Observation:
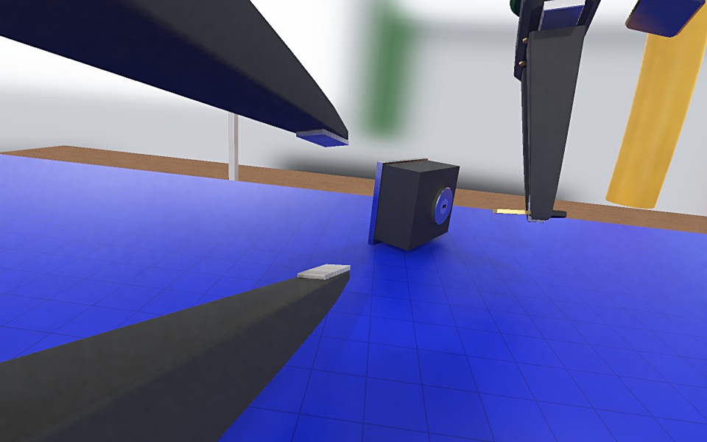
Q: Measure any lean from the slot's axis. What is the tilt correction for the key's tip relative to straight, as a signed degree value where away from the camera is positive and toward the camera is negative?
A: +15°
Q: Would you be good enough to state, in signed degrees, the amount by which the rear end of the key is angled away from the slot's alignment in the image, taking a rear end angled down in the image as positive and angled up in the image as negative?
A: -12°
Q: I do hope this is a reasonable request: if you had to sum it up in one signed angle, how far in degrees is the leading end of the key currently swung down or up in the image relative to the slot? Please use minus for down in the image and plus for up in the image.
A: -12°
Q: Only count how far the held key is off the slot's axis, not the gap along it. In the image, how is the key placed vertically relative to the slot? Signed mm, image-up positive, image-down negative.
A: +6 mm
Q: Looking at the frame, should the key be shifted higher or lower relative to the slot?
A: Lower
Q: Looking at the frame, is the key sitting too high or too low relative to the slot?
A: Too high
